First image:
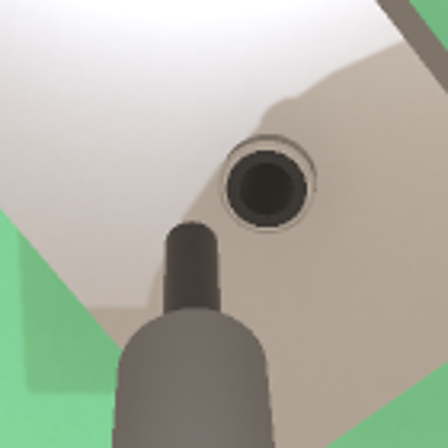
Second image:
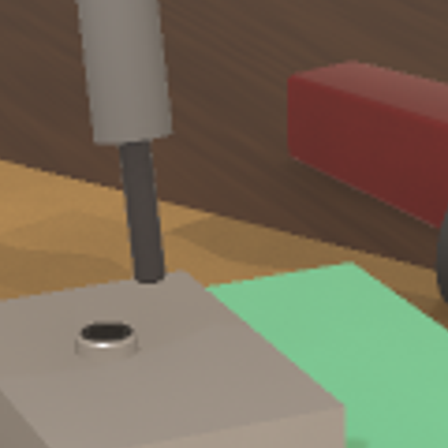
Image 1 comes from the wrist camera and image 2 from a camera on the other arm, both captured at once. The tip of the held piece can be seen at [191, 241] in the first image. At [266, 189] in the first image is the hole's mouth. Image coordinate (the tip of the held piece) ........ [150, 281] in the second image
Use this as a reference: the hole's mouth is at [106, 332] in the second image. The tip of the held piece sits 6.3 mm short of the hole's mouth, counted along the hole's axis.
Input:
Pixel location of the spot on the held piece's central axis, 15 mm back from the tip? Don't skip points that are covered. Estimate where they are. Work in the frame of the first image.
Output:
[192, 348]
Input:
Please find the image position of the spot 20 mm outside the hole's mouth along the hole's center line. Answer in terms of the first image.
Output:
[241, 280]
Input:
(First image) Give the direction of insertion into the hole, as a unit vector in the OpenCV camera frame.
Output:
[0.00, -0.21, 0.98]
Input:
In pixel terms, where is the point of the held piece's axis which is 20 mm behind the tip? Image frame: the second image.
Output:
[131, 120]
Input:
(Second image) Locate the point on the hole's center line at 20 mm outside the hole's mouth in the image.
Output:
[100, 178]
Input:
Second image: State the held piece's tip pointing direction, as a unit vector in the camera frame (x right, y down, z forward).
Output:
[0.12, 0.98, 0.17]
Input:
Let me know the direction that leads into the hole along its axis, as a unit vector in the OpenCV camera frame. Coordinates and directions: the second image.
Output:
[0.04, 0.94, 0.35]
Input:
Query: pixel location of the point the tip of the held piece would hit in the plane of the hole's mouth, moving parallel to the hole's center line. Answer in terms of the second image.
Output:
[152, 329]
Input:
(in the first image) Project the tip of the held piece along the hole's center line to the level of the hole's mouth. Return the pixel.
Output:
[201, 215]
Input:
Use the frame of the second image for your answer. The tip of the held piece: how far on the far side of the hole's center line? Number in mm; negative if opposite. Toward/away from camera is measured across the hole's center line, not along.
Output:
0.6
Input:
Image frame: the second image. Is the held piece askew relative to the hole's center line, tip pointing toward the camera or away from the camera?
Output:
Toward
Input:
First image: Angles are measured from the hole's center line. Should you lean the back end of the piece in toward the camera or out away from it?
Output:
toward
